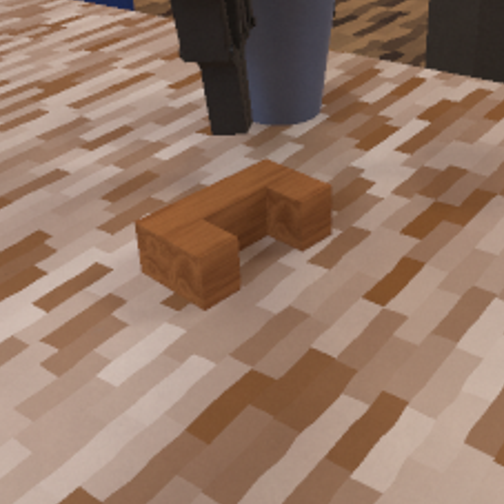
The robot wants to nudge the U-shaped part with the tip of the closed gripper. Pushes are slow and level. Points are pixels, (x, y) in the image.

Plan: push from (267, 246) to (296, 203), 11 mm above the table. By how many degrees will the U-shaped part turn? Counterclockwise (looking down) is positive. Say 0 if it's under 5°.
29
